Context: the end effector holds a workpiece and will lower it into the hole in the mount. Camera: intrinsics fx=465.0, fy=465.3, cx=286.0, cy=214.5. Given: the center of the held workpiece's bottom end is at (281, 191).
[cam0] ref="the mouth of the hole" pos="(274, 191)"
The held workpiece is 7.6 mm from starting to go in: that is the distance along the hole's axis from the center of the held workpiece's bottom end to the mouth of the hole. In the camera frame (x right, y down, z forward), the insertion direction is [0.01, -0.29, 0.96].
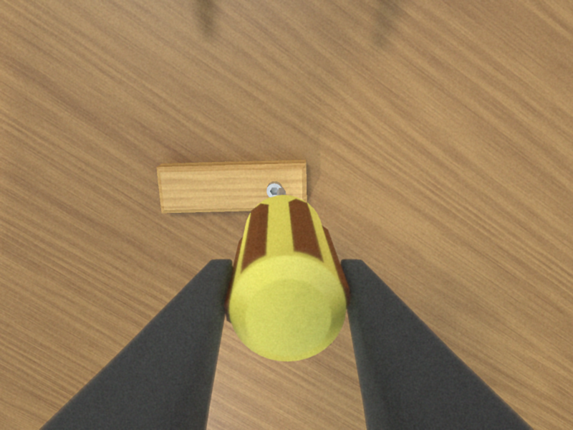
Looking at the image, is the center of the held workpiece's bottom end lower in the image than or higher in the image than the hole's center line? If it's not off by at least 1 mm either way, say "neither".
higher
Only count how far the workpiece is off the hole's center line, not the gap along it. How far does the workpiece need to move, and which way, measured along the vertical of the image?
1.9 mm toward the bottom
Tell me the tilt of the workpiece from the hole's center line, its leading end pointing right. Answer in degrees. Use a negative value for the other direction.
-2
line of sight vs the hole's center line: 14°
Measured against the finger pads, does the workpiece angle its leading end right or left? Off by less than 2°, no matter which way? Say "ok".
ok
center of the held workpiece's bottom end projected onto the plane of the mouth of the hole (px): (281, 186)
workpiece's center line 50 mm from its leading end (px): (283, 234)
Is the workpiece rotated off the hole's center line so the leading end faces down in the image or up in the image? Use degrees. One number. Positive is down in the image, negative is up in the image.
1
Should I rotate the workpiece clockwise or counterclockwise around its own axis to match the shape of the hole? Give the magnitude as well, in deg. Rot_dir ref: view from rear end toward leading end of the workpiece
Can't tell exactly from this view: probably between 7° clockwise and 21° counterclockwise. I'd look again from closer, or from another side.
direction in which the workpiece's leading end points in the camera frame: [-0.02, -0.28, 0.96]
